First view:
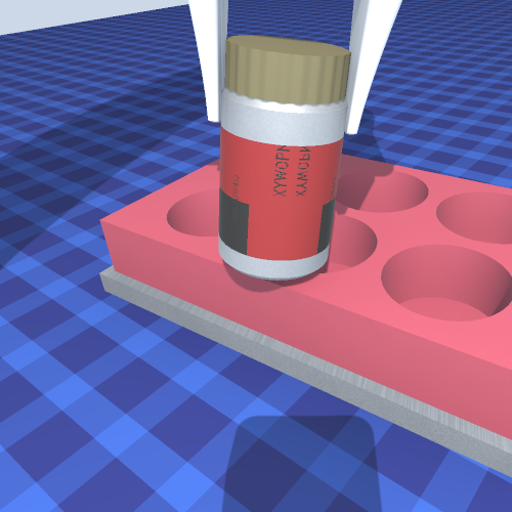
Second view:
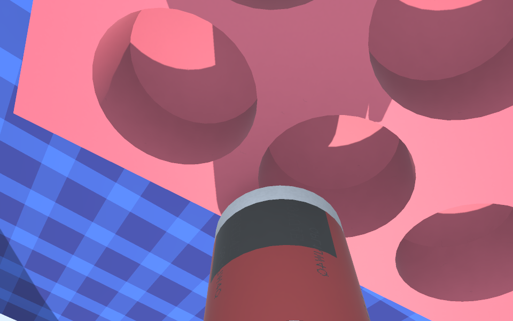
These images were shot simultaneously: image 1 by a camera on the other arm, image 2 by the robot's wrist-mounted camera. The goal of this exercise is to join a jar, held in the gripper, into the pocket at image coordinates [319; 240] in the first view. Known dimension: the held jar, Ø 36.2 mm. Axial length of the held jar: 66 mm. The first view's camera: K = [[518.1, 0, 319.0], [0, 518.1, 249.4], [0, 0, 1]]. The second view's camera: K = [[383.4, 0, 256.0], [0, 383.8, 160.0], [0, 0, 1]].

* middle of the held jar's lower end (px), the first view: (273, 254)
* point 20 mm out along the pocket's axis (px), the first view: (317, 190)
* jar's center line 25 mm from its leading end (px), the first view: (278, 184)
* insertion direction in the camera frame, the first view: [0.03, 0.84, 0.54]
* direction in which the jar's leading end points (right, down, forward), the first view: [-0.11, 0.88, 0.47]
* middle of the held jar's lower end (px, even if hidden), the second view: (278, 233)
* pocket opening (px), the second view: (334, 183)
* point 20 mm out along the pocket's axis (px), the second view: (337, 236)
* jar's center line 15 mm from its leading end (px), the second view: (281, 272)
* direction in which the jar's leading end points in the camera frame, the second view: [0.00, -0.50, 0.87]
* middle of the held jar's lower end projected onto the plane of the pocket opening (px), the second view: (279, 222)
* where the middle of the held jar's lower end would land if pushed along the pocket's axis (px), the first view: (274, 265)
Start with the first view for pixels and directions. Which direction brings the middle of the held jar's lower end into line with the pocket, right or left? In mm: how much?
right, 16.3 mm
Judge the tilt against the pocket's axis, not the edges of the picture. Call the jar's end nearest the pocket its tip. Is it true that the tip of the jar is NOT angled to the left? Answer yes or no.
no
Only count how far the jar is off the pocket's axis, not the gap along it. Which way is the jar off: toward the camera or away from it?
Toward the camera, 14.6 mm.
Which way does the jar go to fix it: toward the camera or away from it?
Away from the camera, 14.6 mm.
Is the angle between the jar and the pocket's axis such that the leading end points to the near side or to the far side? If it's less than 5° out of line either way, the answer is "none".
none
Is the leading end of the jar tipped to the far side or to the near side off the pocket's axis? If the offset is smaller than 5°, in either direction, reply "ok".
ok
